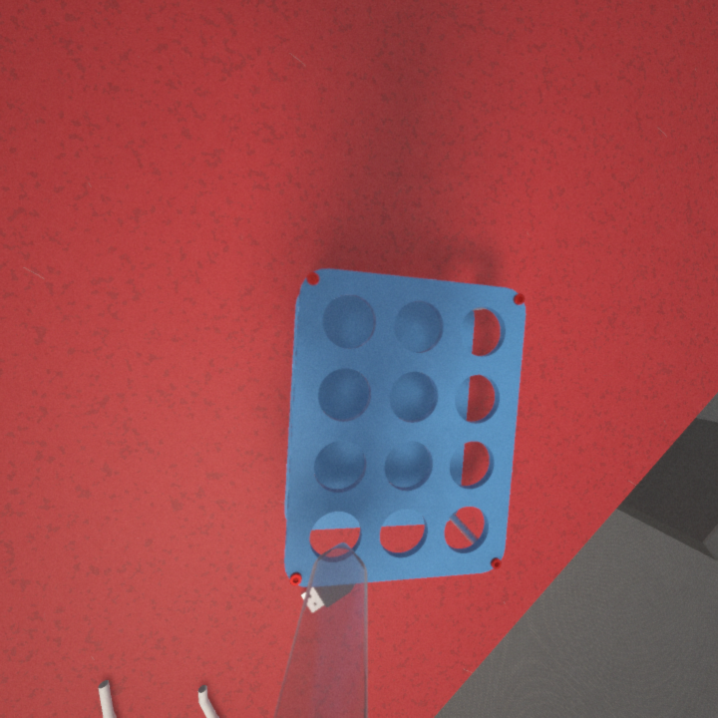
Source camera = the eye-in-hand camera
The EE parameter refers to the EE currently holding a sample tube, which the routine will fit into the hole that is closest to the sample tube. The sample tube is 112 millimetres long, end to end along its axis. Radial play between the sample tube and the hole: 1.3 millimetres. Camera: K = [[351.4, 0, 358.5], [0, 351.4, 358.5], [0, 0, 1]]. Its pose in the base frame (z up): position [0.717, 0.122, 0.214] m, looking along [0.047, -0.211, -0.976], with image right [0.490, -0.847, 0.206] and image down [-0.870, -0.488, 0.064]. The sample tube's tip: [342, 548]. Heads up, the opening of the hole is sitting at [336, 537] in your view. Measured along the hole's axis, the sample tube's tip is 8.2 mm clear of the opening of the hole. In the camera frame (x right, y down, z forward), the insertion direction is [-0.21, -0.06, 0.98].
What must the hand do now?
Tilt the sample tube's back end 12.0 deg right and 6.5 deg to the far side, pivoting on its tip. Move the sample tube 2 mm left and 1 mm to the near side. Then guide it straight in.
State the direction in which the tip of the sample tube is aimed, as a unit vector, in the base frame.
[0.07, -0.23, -0.97]
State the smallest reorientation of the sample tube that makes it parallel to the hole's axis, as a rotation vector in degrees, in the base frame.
[13, 4, 0]
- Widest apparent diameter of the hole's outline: 55 px
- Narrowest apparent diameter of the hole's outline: 48 px
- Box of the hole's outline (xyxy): [309, 511, 361, 562]
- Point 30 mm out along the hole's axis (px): [347, 580]
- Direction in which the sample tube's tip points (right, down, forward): [0.02, -0.01, 1.00]
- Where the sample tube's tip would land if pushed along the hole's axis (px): [340, 538]
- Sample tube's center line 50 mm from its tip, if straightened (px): [368, 643]
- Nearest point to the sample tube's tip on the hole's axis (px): [338, 547]
